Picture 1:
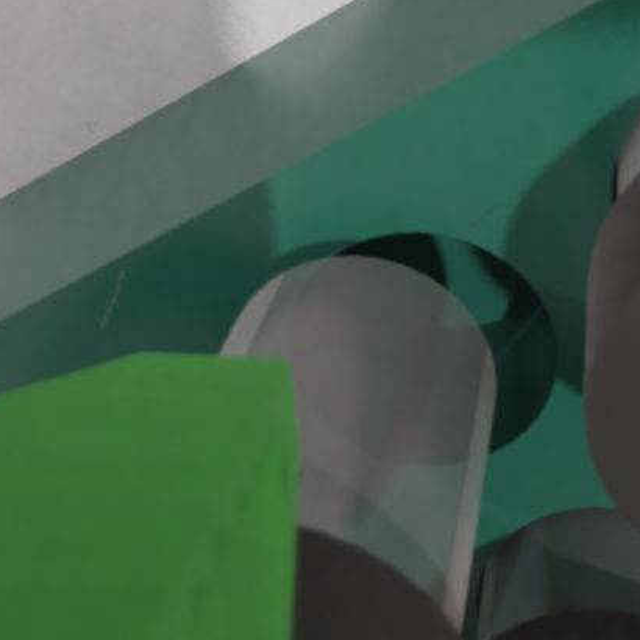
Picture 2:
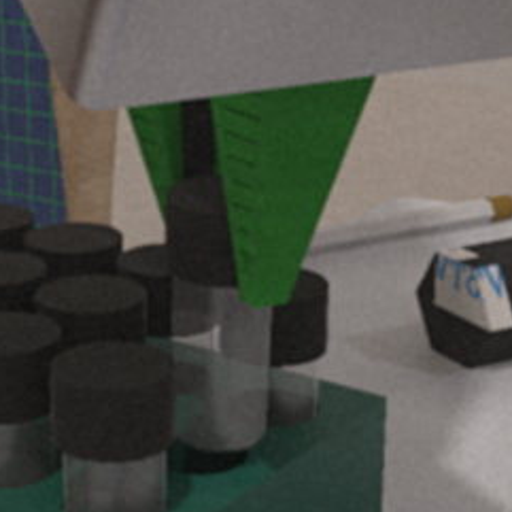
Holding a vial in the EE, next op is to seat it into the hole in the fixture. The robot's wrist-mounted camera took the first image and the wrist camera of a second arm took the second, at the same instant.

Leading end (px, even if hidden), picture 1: (364, 373)
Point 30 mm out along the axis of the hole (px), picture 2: (198, 296)
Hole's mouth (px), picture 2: (198, 452)
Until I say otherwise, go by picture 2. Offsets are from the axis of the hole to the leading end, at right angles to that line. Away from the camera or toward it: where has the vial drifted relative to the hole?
Away from it
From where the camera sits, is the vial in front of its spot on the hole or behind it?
behind
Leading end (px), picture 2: (217, 432)
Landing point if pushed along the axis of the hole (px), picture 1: (372, 344)
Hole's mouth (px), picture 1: (423, 354)
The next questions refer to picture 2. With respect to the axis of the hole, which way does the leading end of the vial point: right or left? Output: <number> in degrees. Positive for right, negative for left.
-2
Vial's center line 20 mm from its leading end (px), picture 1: (307, 549)
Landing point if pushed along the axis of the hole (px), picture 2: (217, 450)
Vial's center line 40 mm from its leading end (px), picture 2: (224, 224)
